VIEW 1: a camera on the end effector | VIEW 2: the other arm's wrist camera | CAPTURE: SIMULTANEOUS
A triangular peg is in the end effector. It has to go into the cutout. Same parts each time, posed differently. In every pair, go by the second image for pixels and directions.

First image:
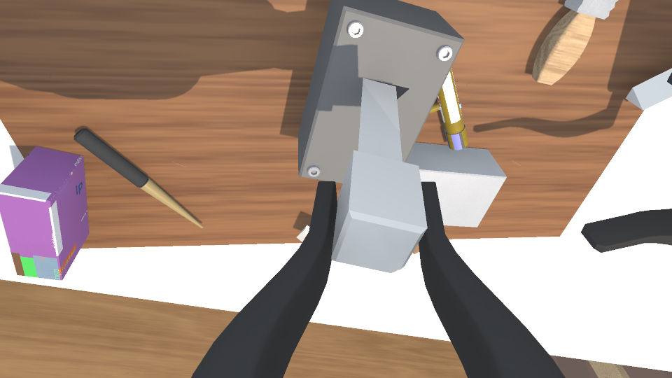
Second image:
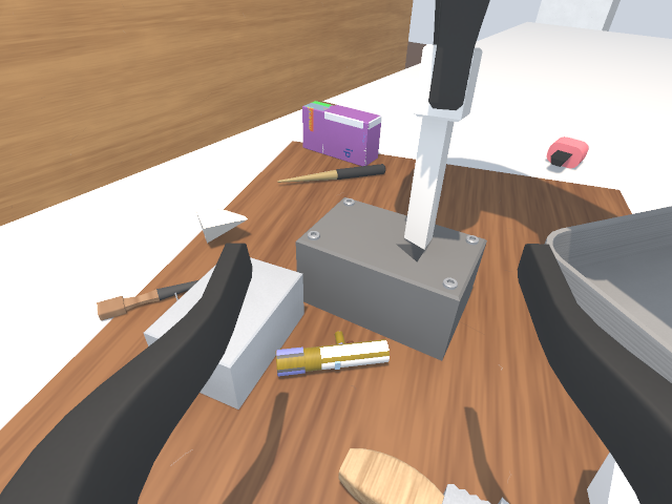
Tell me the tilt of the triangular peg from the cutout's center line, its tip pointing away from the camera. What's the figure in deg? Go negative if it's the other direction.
-9.5

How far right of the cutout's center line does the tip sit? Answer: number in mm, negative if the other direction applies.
+2.0

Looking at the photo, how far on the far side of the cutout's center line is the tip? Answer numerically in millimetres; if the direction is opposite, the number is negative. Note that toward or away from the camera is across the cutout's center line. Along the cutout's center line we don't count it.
+4.8
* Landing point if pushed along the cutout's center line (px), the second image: (419, 244)

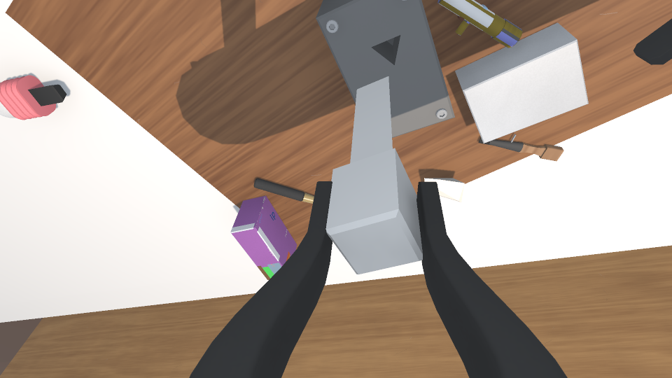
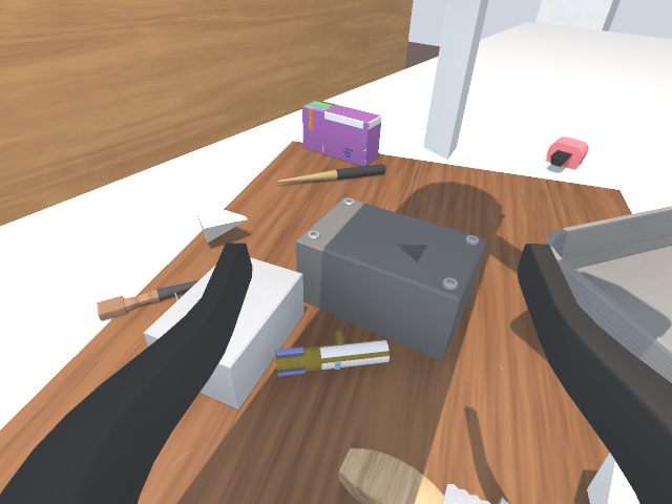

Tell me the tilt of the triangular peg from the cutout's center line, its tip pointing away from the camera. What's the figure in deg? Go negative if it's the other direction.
0.0

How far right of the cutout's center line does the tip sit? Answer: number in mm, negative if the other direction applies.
+3.6

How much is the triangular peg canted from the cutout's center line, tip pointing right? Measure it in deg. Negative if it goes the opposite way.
0.0

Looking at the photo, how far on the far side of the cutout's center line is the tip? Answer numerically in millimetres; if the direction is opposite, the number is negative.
+4.1
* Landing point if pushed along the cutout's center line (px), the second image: (423, 246)

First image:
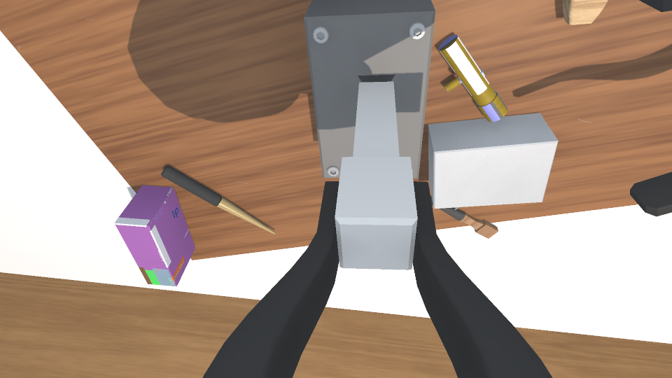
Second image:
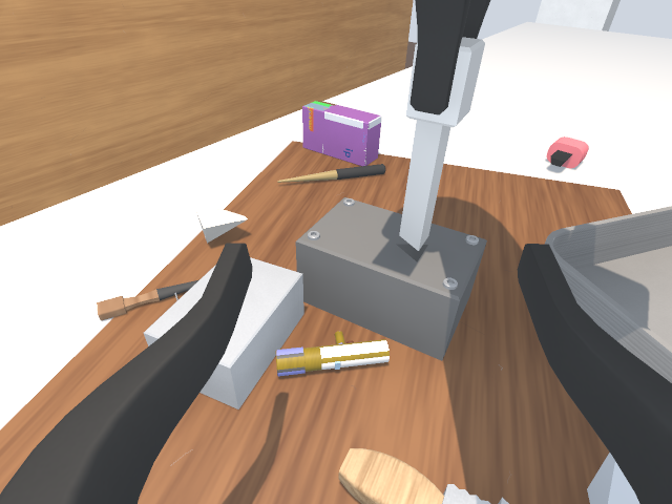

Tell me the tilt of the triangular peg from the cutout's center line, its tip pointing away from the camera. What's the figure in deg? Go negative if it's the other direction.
0.0

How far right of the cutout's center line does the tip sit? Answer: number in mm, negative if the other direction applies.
0.0

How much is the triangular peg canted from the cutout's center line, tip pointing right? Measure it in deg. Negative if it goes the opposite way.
0.0

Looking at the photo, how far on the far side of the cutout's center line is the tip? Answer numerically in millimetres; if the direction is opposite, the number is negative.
0.0
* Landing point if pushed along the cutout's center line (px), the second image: (413, 250)
